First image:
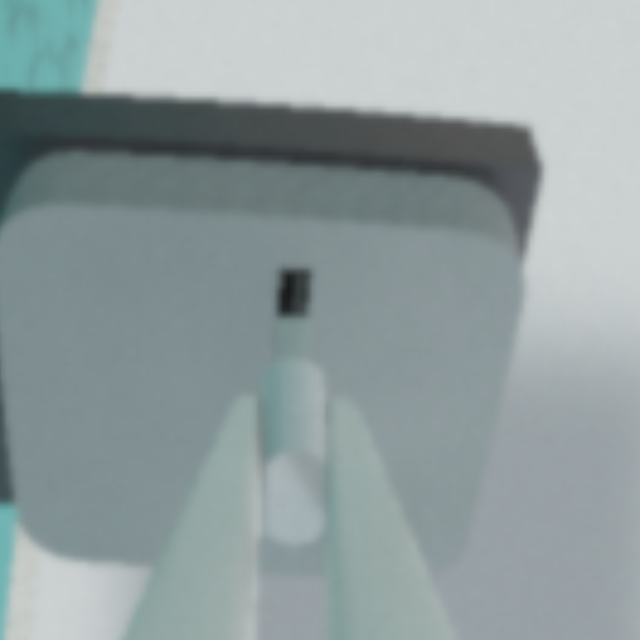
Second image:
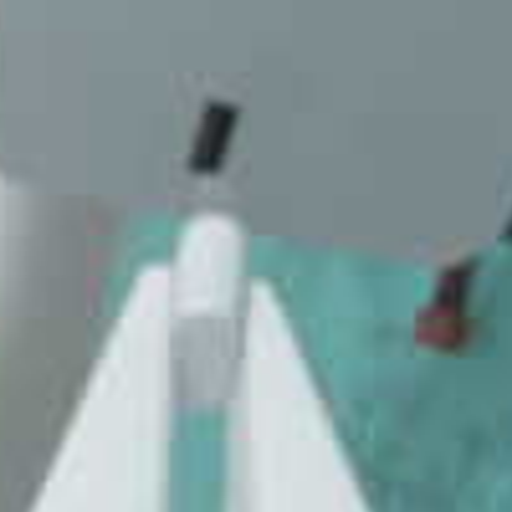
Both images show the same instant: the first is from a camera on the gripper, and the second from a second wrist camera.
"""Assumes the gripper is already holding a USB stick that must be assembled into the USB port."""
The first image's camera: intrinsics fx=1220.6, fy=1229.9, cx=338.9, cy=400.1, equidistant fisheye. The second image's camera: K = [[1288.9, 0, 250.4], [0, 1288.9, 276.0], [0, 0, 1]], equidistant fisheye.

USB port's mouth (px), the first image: (292, 302)
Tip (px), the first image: (290, 351)
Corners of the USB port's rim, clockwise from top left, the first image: (279, 267), (312, 269), (305, 336), (274, 334)
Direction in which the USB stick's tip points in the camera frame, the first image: [-0.05, -0.65, 0.76]
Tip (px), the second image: (211, 211)
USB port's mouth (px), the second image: (213, 139)
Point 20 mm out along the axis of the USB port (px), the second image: (212, 227)
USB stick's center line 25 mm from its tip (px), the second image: (201, 339)
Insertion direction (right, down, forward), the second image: [-0.02, -0.64, 0.77]
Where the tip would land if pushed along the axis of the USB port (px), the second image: (211, 150)
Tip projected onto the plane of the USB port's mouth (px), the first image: (292, 292)

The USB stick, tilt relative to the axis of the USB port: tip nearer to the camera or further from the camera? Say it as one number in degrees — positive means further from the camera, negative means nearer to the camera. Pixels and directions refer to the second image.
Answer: 0.3

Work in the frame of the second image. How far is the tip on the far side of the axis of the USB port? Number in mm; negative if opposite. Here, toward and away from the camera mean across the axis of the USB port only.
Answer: 2
